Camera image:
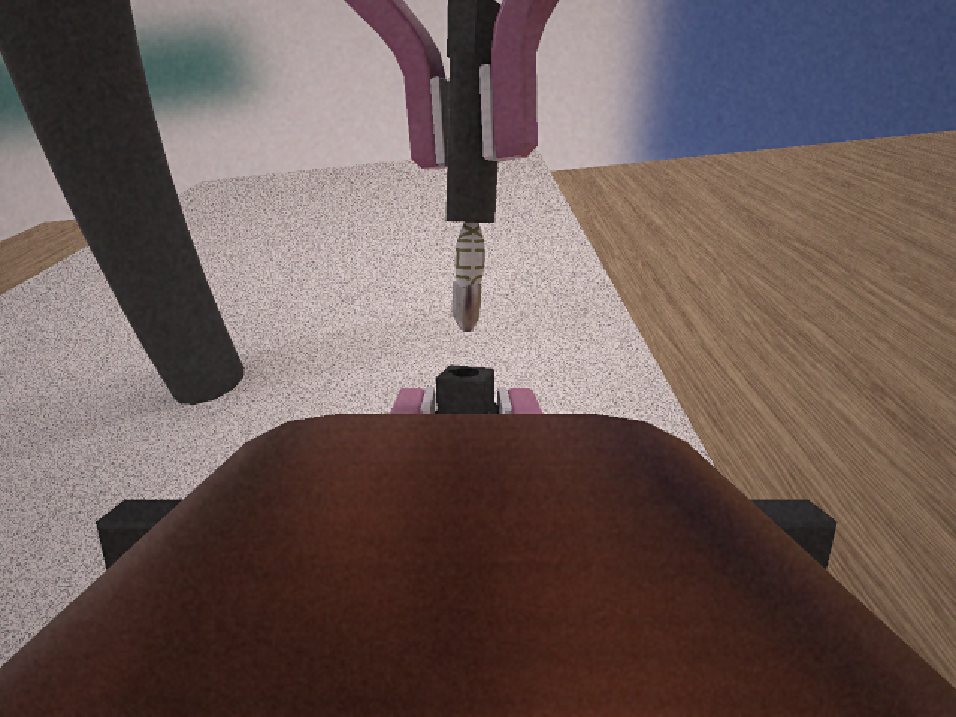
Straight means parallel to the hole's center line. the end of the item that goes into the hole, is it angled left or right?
left
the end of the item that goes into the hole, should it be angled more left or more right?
right
